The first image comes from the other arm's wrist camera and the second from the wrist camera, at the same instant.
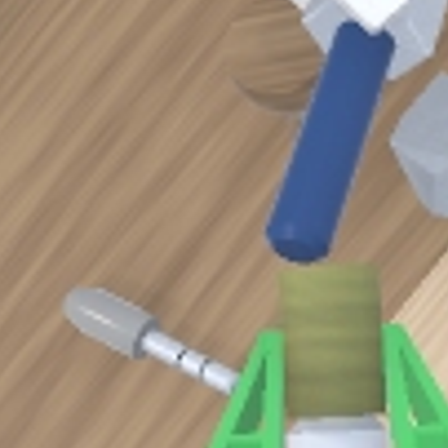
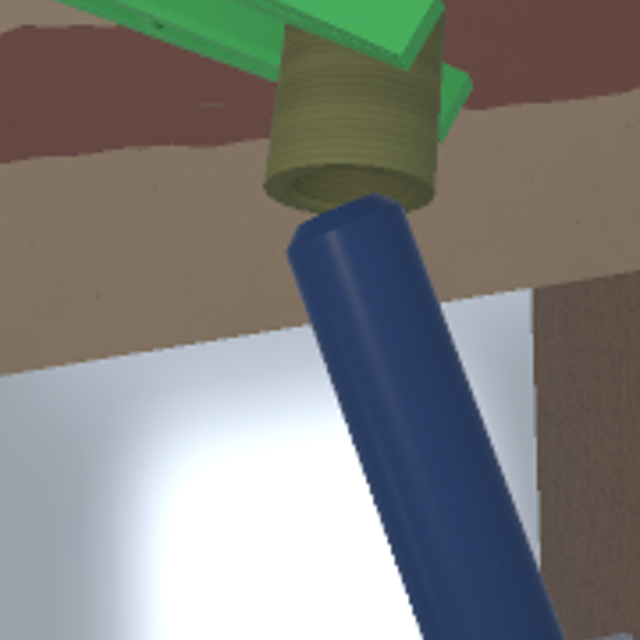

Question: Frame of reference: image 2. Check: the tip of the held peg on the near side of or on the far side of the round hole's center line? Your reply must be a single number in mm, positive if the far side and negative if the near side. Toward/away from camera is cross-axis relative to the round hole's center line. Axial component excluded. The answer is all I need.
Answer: -3.9

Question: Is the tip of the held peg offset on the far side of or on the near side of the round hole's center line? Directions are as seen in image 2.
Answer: near side

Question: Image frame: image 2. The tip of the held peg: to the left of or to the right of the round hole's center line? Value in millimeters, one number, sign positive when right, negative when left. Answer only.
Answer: -0.7

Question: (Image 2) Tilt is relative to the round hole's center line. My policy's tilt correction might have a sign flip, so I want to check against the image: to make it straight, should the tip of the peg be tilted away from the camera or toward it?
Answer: The tip should be tilted away from the camera.

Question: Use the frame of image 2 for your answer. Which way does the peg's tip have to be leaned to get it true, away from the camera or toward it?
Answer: Away

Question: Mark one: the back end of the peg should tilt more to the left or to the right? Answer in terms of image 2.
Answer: left

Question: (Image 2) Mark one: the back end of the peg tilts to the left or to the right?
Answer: right

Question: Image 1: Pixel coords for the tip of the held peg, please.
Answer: (293, 251)

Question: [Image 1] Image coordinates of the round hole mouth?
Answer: (328, 269)

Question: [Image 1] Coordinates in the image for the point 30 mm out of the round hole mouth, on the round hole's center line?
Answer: (312, 23)

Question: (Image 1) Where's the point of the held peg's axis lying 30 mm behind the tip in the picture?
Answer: (360, 54)

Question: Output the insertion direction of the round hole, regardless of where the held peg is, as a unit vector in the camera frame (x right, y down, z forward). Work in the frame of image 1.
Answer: [0.05, 1.00, 0.02]

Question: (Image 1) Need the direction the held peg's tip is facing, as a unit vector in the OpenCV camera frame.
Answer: [-0.31, 0.90, -0.32]

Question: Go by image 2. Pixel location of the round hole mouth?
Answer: (350, 192)

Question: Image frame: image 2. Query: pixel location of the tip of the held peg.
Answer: (337, 209)

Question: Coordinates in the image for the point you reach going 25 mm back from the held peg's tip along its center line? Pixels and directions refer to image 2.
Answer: (474, 585)

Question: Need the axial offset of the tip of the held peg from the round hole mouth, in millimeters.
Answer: 2.4 mm

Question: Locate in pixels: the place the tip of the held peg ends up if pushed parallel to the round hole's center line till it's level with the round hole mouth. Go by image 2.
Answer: (341, 173)

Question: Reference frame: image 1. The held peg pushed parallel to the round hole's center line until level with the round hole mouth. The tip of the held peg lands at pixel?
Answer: (295, 271)

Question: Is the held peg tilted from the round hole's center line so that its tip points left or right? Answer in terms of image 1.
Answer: left

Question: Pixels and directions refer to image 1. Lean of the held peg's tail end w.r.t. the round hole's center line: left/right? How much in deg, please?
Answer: right, 19°
